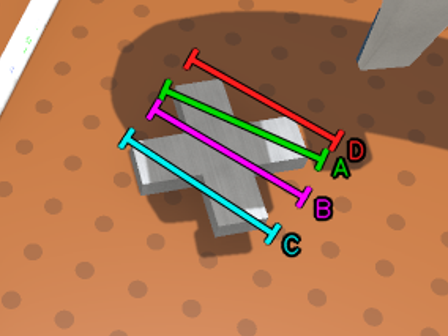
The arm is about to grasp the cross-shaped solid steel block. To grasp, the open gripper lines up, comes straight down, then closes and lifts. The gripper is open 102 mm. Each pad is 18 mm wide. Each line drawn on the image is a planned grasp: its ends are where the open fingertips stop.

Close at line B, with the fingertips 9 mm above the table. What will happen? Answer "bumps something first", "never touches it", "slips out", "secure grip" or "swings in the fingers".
secure grip
